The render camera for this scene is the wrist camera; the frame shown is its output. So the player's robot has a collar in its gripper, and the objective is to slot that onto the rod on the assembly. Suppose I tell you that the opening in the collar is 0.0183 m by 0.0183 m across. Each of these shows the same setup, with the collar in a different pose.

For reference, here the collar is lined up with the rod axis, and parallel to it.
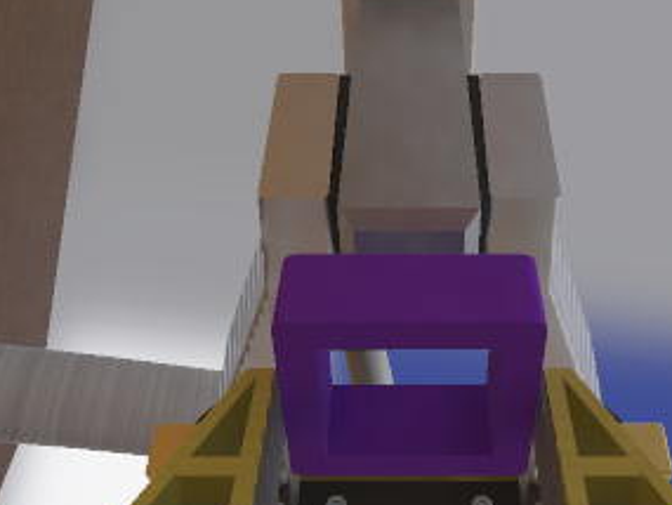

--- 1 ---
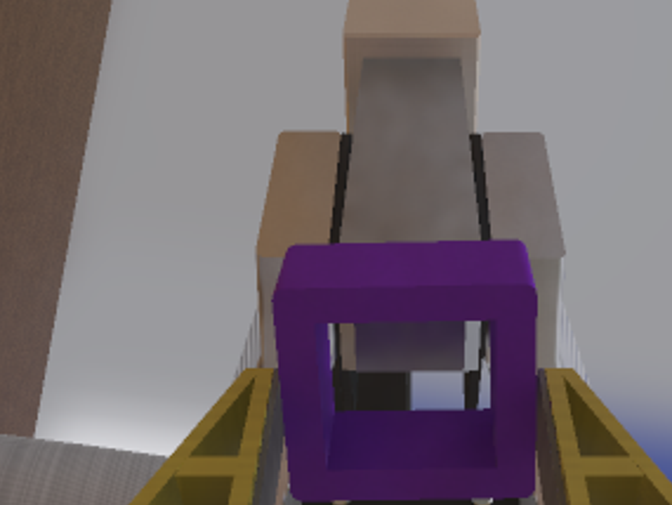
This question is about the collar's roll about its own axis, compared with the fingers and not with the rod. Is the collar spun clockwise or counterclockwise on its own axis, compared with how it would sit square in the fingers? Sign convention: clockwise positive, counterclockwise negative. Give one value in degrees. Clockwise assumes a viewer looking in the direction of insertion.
-2.1
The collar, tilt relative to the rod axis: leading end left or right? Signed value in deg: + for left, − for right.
-0.7

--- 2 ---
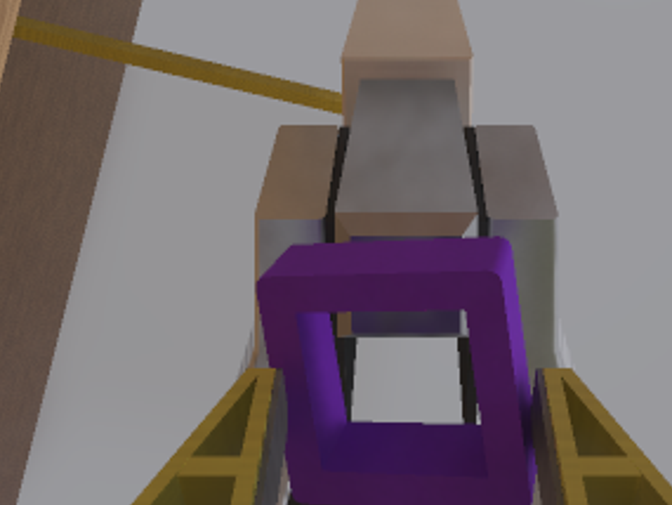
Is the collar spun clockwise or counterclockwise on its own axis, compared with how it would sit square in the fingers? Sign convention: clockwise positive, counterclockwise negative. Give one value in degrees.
-8.4
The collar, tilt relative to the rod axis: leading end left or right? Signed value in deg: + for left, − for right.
-13.9

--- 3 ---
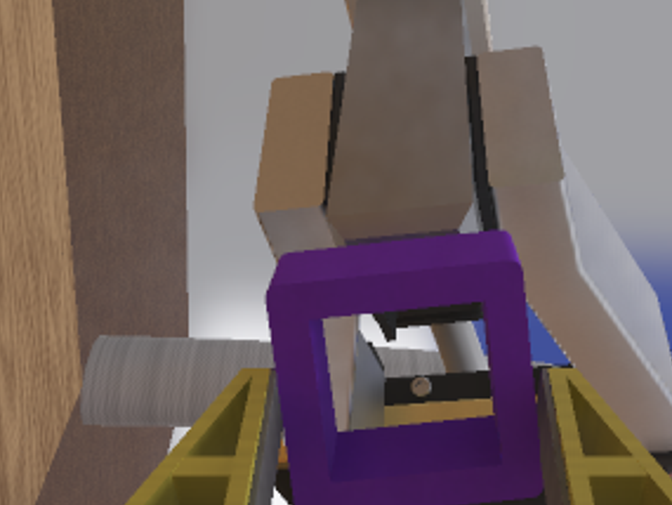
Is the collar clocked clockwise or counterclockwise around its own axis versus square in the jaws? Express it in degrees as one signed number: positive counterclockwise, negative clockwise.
6.3
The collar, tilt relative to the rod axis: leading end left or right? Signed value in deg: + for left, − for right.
1.0
